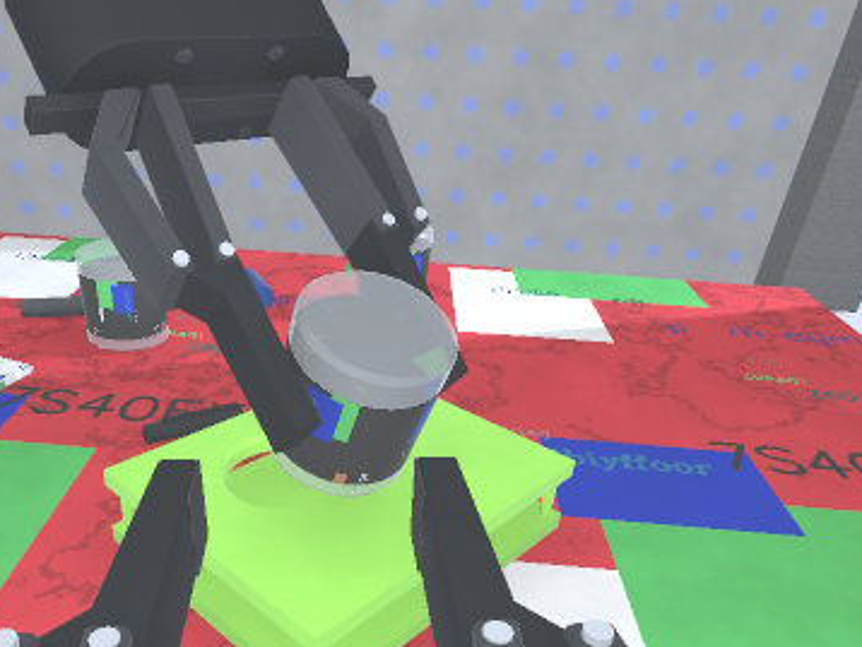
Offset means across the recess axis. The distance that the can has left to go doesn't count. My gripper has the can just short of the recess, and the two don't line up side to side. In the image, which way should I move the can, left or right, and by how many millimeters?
Left, 17 mm
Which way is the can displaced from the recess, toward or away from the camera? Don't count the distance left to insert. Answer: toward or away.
toward
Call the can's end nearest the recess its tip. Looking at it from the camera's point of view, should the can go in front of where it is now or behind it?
behind
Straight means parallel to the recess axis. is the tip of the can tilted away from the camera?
yes
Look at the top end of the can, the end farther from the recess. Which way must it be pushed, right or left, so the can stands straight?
Left
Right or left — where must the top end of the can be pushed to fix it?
It must be pushed to the left.
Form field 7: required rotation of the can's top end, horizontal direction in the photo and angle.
Left, 10.9°
